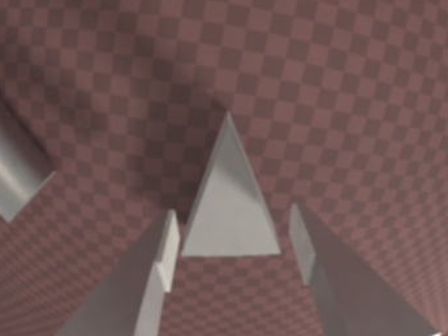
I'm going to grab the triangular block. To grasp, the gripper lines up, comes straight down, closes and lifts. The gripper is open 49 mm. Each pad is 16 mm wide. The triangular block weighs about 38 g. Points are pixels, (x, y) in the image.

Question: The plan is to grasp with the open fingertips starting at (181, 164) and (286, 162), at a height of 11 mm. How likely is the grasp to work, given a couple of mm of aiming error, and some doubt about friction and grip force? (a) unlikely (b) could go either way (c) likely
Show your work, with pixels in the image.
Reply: Way in: clear.
The fingers overlap it by 14 mm from their tips.
Width at the pads: 22 mm
Once gripped, the pads press on it about 20° from head-on.
Weight: about 38 g
Center of mass: (229, 205), 22 mm horizontally from the middle of where it's gripped
The pads can hold that.
Answer: c
